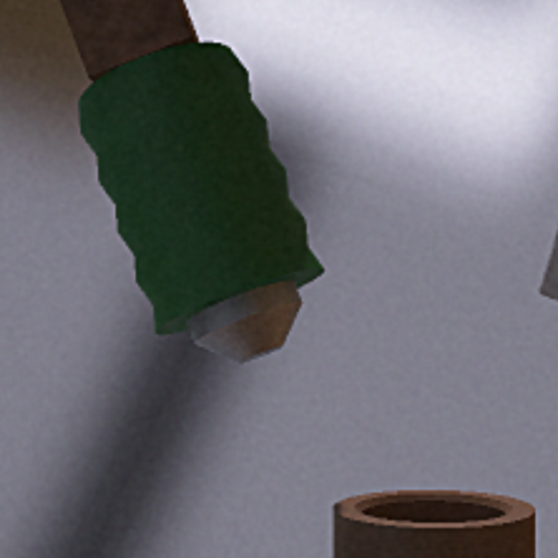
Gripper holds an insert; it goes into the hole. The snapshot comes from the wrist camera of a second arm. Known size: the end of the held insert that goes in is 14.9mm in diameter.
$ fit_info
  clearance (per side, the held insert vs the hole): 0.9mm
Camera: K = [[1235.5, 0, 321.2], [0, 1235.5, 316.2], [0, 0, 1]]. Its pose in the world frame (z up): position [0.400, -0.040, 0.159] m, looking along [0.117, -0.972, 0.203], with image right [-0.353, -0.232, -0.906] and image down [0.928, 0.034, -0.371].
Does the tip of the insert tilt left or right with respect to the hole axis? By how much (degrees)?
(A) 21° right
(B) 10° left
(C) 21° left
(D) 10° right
A
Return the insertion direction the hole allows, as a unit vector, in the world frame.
[0.93, 0.00, -0.37]
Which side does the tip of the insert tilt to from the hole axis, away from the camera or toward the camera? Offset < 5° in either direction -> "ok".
toward
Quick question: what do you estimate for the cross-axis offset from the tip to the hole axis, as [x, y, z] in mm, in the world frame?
[-8.9, 11.8, -22.4]
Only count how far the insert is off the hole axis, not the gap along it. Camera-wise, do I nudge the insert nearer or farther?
nearer
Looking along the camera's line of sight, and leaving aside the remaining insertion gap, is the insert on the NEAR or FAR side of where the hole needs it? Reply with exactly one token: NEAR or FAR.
FAR
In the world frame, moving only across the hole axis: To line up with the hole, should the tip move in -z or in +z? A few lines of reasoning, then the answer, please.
Move right ≈ 21.0 mm, along [-0.36, -0.22, -0.91]
Move away from the camera ≈ -16.8 mm, along [0.08, -0.98, 0.20]
z: 21.0 × -0.91 + -16.8 × 0.2 = -22.5 mm
=> -z
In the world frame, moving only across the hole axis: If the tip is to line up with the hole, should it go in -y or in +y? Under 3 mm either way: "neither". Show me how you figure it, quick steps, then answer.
Move right ≈ 21.0 mm, along [-0.36, -0.22, -0.91]
Move away from the camera ≈ -16.8 mm, along [0.08, -0.98, 0.20]
y: 21.0 × -0.22 + -16.8 × -0.98 = 11.8 mm
=> +y
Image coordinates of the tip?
[260, 354]
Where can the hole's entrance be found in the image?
[433, 507]
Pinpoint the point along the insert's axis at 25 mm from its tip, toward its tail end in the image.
[193, 177]
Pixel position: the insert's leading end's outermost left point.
[238, 363]
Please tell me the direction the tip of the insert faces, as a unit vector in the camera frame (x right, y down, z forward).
[0.36, 0.93, -0.09]
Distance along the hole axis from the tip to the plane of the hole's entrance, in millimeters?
16.7 mm
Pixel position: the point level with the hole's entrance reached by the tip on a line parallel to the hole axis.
[261, 483]
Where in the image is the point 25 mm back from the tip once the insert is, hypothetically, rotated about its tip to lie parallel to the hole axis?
[259, 160]
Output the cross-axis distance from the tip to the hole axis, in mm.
26.8 mm
